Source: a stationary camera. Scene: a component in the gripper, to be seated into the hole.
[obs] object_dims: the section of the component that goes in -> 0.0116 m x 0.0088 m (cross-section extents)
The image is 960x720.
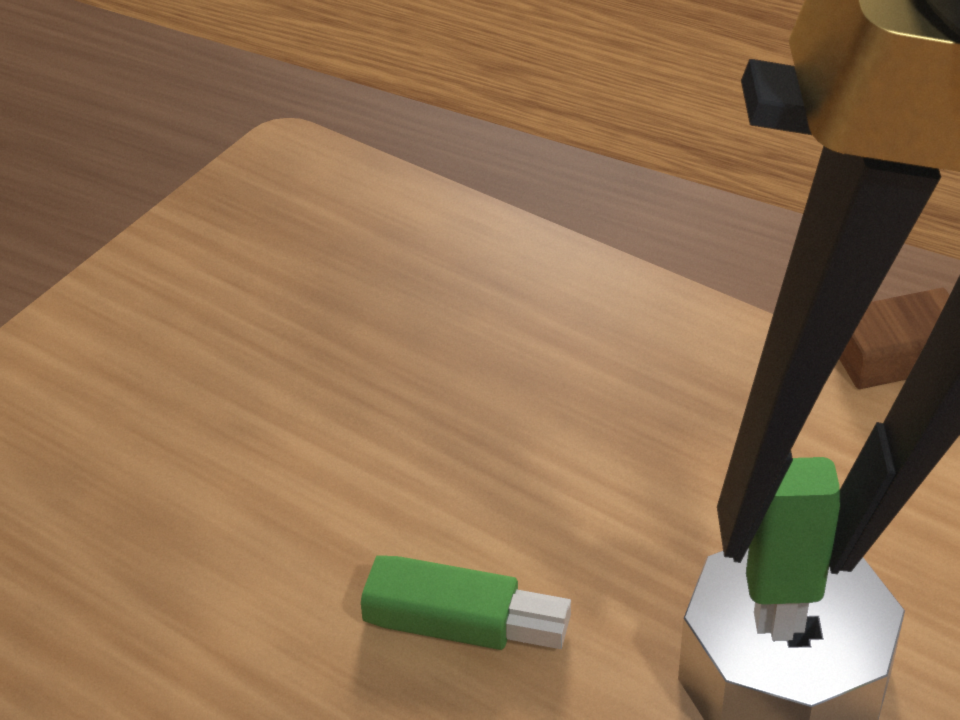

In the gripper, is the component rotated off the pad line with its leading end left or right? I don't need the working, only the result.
right
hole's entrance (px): (796, 628)
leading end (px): (778, 623)
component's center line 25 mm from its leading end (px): (788, 557)
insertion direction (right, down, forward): [0.02, 0.72, 0.70]
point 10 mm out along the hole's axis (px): (800, 603)
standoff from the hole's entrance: 0.0021 m
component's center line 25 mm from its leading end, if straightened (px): (788, 557)
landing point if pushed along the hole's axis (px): (778, 628)
